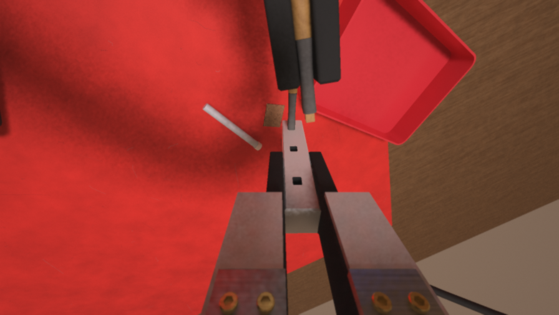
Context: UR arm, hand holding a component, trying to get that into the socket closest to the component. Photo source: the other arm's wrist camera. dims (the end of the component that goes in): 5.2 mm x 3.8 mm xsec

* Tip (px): (309, 119)
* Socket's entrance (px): (297, 180)
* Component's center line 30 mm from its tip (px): (302, 38)
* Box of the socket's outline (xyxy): [292, 176, 302, 185]
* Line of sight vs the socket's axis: 48 degrees
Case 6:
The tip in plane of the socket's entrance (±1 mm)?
No
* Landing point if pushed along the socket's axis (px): (304, 174)
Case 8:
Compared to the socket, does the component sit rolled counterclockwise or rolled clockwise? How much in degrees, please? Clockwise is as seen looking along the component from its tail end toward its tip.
Can't tell exactly from this view: somewhere between 23 degrees clockwise and 9 degrees counterclockwise. A closer look or another angle would help.
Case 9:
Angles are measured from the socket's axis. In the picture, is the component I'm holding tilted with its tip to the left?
No
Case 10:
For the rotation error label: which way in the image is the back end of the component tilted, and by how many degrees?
Left, 9°
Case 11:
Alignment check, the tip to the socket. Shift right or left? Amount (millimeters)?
Left, 3 mm
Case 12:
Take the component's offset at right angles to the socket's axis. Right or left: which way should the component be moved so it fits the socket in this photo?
left
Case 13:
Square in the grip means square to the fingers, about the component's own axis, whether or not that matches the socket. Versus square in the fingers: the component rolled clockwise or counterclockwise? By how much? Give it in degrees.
Can't tell exactly from this view: somewhere between 10 degrees clockwise and 23 degrees counterclockwise. I'd look again from closer, or from another side.
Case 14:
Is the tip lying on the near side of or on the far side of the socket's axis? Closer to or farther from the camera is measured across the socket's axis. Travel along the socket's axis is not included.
Far side
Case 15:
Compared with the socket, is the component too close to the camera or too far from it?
Too far
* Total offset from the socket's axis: 6 mm
